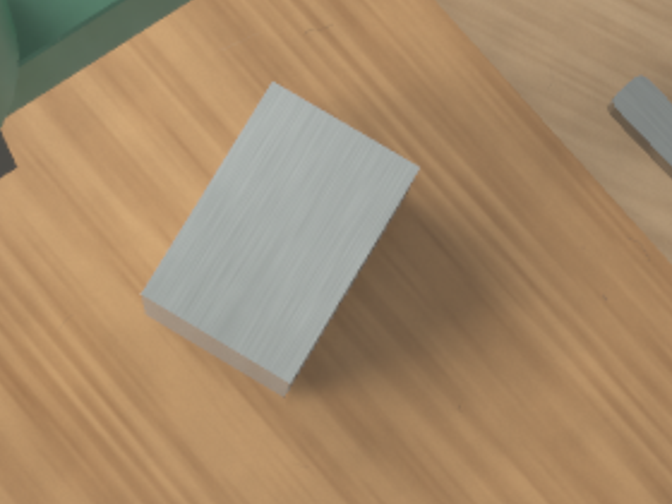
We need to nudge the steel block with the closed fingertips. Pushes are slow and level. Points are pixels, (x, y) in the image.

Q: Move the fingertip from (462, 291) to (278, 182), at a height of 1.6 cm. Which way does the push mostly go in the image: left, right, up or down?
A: left

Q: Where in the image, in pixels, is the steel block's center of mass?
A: (278, 243)

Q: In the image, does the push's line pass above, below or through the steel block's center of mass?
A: Above it

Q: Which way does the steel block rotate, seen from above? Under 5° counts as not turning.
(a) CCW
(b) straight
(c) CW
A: a
